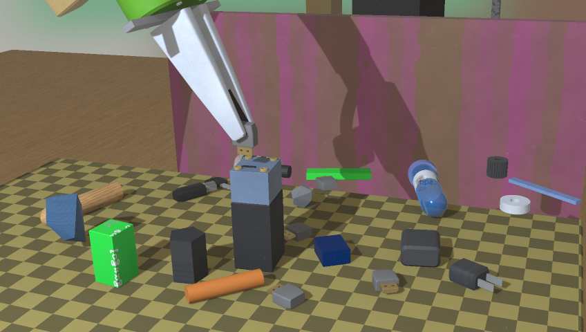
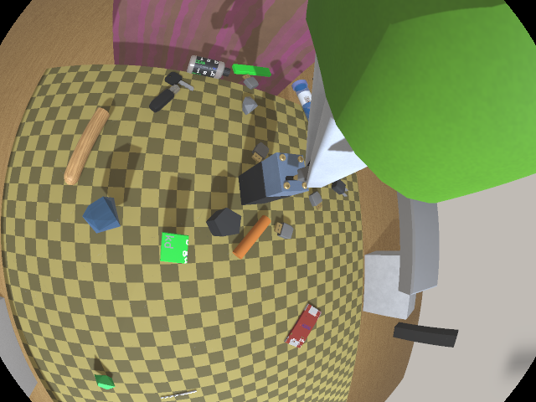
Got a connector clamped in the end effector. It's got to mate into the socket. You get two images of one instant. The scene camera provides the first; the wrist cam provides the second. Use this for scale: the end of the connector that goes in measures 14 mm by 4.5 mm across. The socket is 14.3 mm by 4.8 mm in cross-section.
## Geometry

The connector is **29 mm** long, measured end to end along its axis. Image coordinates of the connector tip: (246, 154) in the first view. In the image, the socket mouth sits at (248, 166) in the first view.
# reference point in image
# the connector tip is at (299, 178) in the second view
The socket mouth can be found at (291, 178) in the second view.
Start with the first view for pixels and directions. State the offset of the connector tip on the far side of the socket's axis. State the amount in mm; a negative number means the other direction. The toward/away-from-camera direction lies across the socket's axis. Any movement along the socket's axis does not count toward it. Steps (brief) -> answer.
The first view: tip at (246, 154), socket at (248, 166)
The second view: tip at (299, 178), socket at (291, 178)
Let g be the gap along the axis, d the offset away from the first view's camera, and s the offset to the right in the first view
s ≈ -1.9 mm
In the first view it looks 10.5 mm out along the axis: 0.94 g + 0.34 d = 10.5
In the second view it looks 2.8 mm across the axis (down is positive): -1.0 d - 0.05 s = 2.8
Solving: g = 12.1 mm, d = -2.7 mm
=> -2.7

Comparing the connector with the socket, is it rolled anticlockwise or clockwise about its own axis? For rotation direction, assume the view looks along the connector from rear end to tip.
clockwise

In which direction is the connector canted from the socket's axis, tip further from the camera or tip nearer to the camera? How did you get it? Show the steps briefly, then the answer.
If it were straight, the connector would be seen about 71° from end-on
It's seen about 68° from end-on
Its rear end leans 71 - 68 = 3° nearer to the camera, so its tip points further from the camera
=> further

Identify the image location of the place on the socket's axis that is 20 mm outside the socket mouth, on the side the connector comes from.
(247, 144)

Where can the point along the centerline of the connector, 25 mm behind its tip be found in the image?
(244, 127)

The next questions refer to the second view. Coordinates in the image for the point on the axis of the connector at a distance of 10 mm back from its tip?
(306, 176)

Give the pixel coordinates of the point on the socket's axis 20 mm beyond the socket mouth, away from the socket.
(304, 172)

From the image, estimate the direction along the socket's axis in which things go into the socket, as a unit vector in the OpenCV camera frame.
[-0.52, 0.15, 0.84]

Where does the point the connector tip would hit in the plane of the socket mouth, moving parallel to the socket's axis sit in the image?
(290, 181)

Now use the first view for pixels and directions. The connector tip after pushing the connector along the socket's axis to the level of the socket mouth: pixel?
(246, 167)

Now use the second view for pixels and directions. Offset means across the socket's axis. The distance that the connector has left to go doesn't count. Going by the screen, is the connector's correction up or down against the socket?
The correction is up on the screen.

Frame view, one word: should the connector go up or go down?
up
